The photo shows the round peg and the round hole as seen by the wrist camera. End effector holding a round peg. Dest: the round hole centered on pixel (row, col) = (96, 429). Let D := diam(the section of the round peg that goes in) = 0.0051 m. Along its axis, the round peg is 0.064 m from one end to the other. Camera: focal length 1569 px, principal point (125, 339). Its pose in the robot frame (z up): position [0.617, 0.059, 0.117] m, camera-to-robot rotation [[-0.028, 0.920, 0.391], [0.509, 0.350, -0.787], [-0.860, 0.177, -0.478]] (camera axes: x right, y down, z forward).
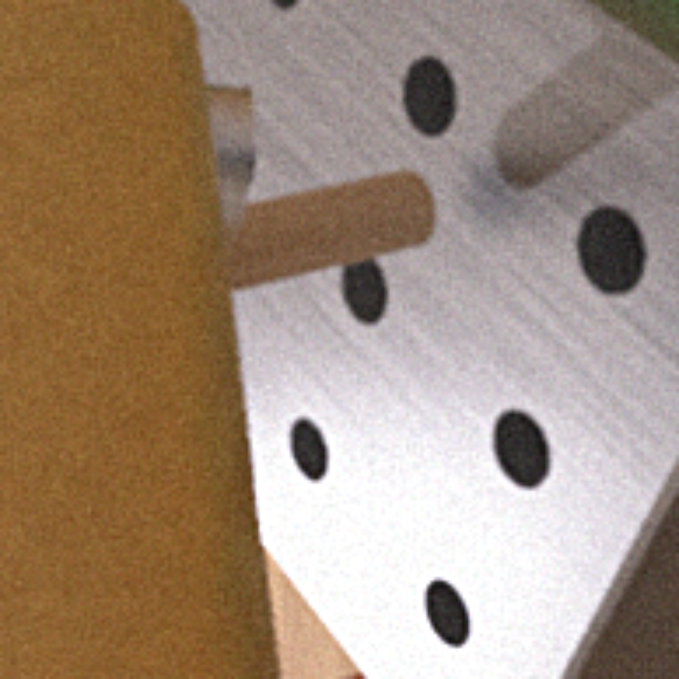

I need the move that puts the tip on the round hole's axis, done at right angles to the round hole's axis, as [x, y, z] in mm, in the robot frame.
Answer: [-6.2, -3.2, 0.0]
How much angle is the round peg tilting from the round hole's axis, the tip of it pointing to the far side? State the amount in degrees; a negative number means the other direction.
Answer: -2
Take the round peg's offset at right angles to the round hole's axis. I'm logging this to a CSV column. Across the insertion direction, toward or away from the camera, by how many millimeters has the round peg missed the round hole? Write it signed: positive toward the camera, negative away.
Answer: 1
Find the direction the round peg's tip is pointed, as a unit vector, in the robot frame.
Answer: [-0.05, 0.02, -1.00]
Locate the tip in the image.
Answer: (410, 208)
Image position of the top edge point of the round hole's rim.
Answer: (423, 55)
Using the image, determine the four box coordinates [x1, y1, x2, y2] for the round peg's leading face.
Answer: [386, 169, 436, 246]
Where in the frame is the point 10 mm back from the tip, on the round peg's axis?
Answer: (283, 237)
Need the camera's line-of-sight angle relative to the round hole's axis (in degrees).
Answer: 49 degrees
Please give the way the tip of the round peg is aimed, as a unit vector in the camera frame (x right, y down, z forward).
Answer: [0.87, -0.22, 0.44]
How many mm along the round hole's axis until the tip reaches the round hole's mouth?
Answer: 3 mm
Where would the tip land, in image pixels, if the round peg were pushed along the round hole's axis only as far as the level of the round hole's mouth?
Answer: (451, 200)
